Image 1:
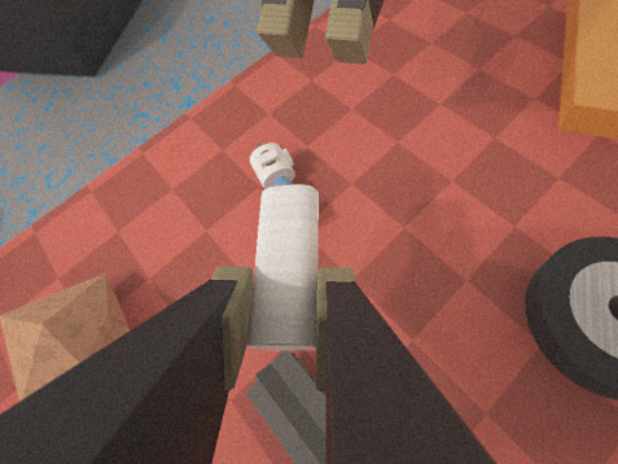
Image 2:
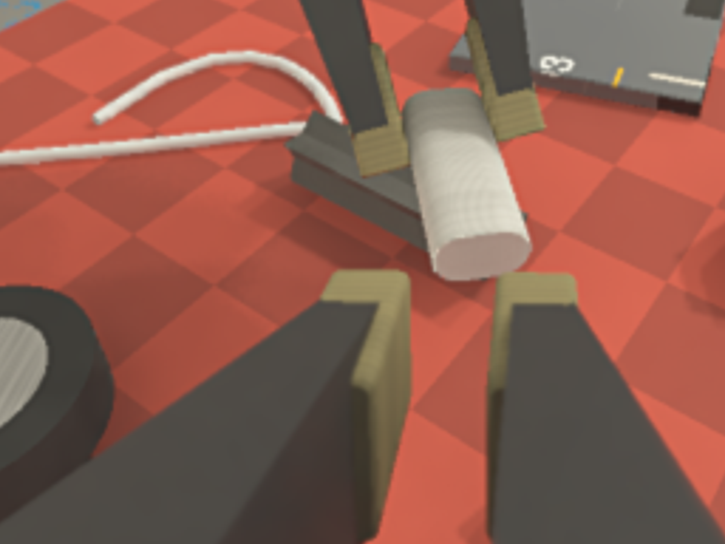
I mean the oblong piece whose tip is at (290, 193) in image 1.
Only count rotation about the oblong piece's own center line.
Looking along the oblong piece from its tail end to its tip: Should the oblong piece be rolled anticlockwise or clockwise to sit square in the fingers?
clockwise
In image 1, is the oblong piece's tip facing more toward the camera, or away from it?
away
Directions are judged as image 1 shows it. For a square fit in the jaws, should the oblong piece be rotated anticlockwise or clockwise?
clockwise
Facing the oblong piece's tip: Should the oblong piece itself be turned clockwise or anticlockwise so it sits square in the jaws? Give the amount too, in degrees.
anticlockwise, 12°
